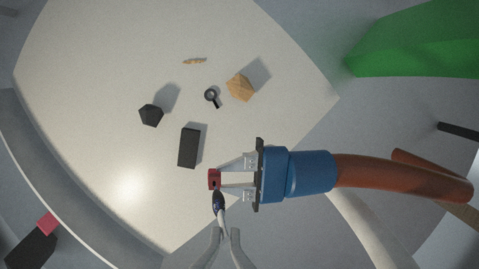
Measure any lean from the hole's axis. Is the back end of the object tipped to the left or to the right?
right
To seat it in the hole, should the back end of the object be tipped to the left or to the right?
left
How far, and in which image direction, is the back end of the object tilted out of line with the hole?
6° to the right
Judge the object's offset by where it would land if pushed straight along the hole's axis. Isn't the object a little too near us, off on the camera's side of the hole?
Yes
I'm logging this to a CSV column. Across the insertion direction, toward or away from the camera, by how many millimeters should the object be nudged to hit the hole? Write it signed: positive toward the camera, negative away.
-2.6
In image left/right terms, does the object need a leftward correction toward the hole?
Yes
